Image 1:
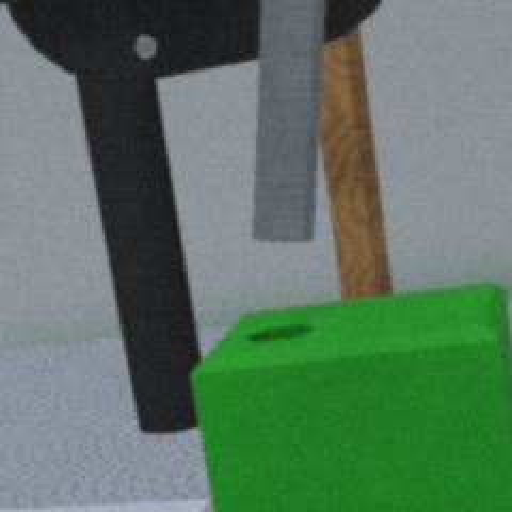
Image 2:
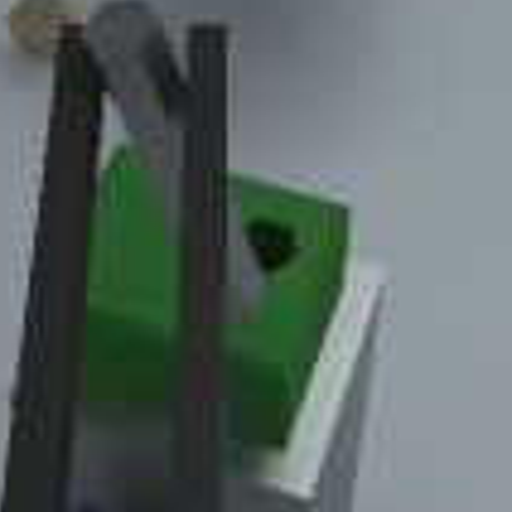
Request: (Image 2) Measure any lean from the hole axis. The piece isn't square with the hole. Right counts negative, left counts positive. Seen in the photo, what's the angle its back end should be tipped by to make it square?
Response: -11°
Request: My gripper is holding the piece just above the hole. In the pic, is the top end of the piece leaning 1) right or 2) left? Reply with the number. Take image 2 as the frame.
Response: 2
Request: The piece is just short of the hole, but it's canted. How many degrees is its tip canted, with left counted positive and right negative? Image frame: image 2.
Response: -11°
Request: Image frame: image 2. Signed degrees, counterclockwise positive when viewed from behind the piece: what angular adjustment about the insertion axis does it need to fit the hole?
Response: -20
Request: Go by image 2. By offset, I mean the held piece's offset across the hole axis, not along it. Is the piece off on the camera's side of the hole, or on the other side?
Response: the camera's side
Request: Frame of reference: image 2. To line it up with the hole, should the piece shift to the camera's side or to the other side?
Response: the other side
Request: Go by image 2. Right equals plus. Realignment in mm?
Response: 4.8 mm
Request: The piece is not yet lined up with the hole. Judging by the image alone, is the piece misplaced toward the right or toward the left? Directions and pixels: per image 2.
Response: Toward the left
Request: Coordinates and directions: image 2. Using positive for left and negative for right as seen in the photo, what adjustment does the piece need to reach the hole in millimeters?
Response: -4.8 mm
